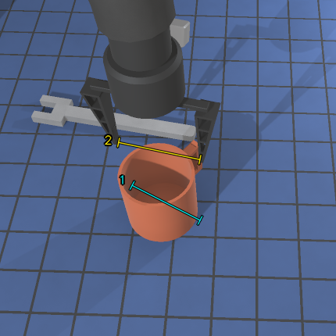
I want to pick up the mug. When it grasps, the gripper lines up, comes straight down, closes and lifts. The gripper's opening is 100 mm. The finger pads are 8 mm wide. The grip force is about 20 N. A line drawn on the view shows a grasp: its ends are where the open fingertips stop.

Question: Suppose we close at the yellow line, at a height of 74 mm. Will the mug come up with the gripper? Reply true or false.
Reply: false
